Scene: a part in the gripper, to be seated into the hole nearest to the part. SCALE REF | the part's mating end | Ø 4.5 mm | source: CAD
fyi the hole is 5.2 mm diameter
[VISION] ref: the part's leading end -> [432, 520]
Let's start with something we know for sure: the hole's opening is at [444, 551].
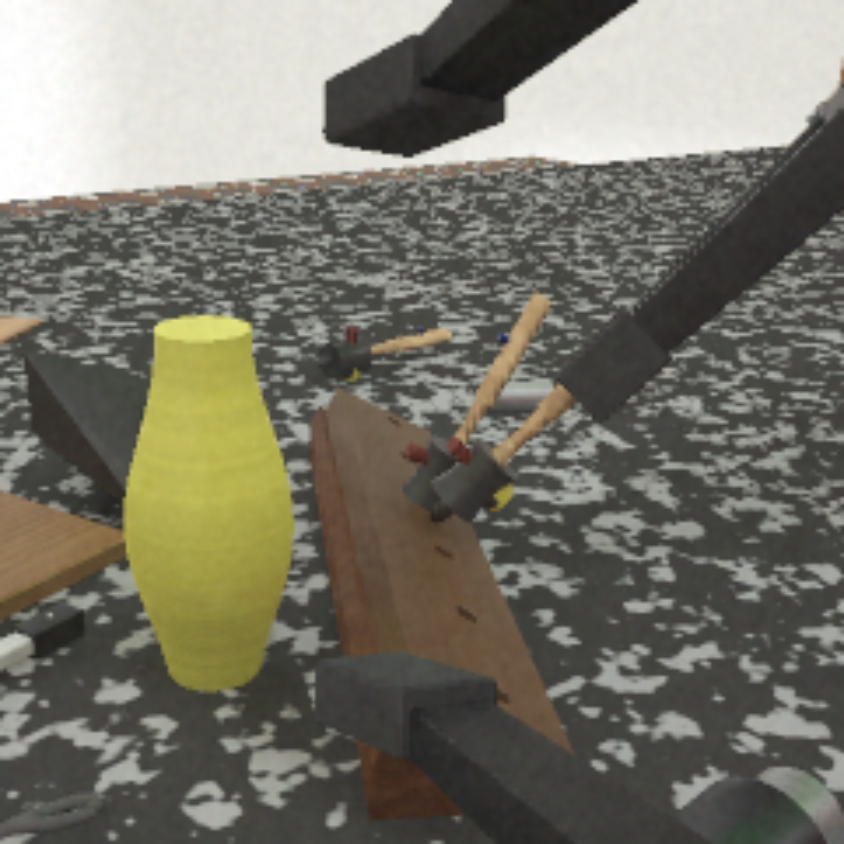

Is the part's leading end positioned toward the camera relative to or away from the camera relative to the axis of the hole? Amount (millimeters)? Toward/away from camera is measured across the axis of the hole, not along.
Hard to tell from this view: somewhere between 5.0 mm away and 17.0 mm away. A closer look or another angle would help.

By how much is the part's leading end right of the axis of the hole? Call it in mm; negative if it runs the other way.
-6.2

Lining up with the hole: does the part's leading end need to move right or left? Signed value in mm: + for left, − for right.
-6.2

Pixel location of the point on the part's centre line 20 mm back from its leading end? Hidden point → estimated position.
[493, 462]

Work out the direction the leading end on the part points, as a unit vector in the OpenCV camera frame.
[-0.70, 0.68, 0.23]

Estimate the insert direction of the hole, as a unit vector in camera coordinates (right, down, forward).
[-0.48, 0.84, 0.27]

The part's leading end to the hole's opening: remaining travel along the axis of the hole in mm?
2.8 mm

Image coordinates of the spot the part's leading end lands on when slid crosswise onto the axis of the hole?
[450, 541]

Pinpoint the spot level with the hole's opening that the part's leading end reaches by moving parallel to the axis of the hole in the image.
[426, 529]
